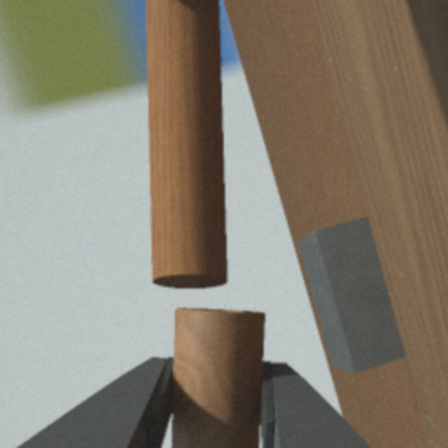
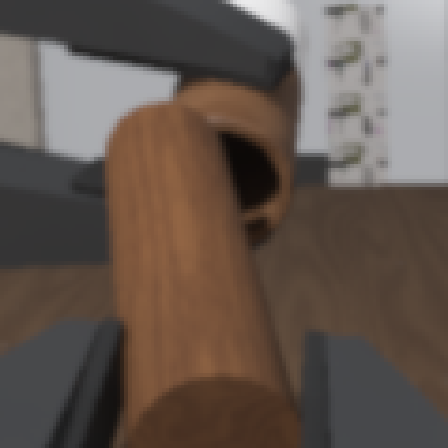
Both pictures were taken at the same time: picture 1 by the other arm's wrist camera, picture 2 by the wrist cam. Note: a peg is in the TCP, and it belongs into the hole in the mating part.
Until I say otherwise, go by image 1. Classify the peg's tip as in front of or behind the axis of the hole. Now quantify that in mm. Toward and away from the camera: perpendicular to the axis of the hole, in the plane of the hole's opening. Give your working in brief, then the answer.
Image 1: tip at [190, 282], hole at [220, 310]
Image 2: tip at [164, 157], hole at [220, 186]
Let g be the gap along the axis, d the offset away from image 1's camera, and s the offset to the right in image 1
s ≈ -7.9 mm
In image 1 it looks 6.5 mm out along the axis: 1.0 g + 0.02 d = 6.5
In image 2 it looks -9.4 mm across the axis (right is positive): 0.98 d + 0.22 s = -9.4
Solving: g = 6.7 mm, d = -7.8 mm
So: in front, 7.8 mm
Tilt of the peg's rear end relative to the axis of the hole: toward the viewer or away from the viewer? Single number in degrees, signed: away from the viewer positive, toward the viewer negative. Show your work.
If it were straight, the peg would be seen about 91° from end-on
It's seen about 102° from end-on
Its rear end leans 102 - 91 = 11° away from the viewer, so its tip points toward the viewer
So: 11
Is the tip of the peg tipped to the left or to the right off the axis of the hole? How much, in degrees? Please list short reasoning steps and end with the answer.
Tip at [190, 282]
50 mm back along its center line: [185, 86]
If it were straight, that would be at [197, 70]
The difference has a component of 12.6 px to the left
At about 4.17 px/mm, that's 12.6 / 4.17 = 3.0 mm
Its rear end leans asin(3.0 / 50) = 3° that way, so its tip points to the right
So: right, 3 degrees
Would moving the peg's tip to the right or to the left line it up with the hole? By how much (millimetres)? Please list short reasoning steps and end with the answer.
Tip at [190, 282], hole at [220, 310]
Gap along the axis ≈ 6.7 mm
Pushed straight in, it lands at [189, 309]
Its miss has a component of 31.0 px to the left
Scale that way ≈ 3.95 px/mm
Offset = 31.0 / 3.95 = 7.8 mm
So: right, 7.8 mm
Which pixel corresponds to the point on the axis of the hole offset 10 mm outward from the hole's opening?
[222, 271]
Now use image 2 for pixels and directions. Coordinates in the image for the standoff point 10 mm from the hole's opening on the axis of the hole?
[214, 212]
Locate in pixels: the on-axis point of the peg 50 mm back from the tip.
[188, 291]
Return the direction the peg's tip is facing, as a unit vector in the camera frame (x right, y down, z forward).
[-0.19, -0.46, 0.87]
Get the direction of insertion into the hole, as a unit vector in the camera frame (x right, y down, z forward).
[-0.01, -0.52, 0.85]
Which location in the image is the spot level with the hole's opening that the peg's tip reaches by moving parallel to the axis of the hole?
[169, 141]
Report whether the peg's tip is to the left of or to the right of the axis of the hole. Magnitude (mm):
left, 9.6 mm
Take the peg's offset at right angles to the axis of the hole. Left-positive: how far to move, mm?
-9.6 mm
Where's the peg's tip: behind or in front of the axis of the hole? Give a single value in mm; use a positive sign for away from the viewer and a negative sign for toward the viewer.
-5.5
